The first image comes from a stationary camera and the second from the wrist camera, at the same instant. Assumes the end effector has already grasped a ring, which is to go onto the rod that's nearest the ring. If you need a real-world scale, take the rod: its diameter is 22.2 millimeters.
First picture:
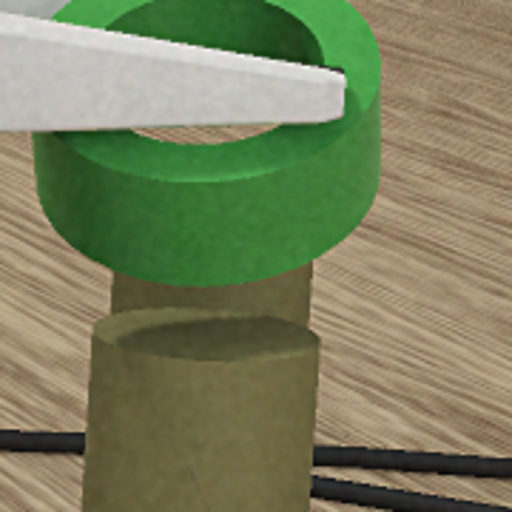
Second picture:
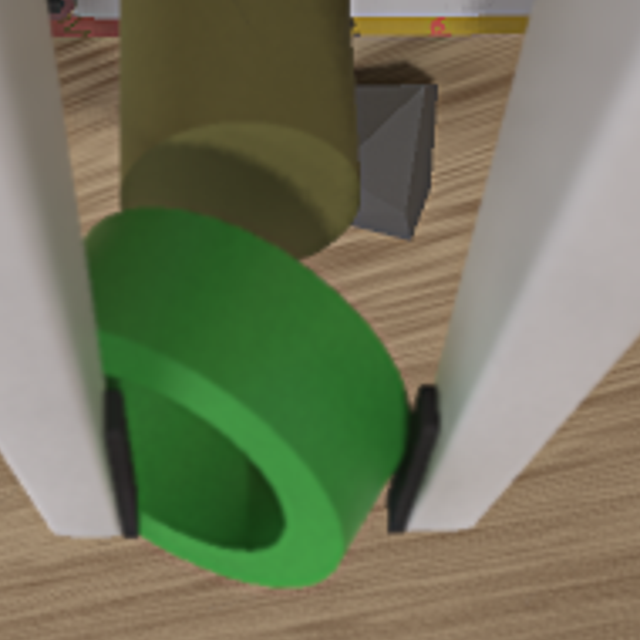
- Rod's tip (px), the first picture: (206, 333)
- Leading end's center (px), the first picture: (208, 171)
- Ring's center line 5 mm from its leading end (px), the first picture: (207, 131)
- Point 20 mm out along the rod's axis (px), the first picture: (220, 130)
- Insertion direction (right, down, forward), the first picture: [-0.07, 0.99, 0.12]
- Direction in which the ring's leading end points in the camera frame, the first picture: [-0.01, 0.80, 0.60]
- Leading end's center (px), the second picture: (242, 354)
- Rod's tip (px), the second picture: (240, 203)
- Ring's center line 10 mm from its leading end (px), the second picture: (185, 440)
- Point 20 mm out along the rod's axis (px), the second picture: (246, 400)
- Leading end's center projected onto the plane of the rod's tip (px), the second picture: (237, 197)
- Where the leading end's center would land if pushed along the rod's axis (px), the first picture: (198, 334)

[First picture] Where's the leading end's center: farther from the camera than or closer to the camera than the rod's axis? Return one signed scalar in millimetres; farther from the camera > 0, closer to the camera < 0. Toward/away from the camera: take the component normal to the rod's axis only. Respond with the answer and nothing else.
-0.2

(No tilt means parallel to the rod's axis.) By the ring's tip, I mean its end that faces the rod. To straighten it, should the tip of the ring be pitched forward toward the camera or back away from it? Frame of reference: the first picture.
The tip should be pitched forward toward the camera.

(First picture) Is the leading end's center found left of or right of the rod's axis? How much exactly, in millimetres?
Left, 0.8 mm

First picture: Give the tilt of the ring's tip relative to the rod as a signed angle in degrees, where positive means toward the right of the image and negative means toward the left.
+5°

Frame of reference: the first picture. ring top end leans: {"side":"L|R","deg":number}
{"side":"L","deg":5}
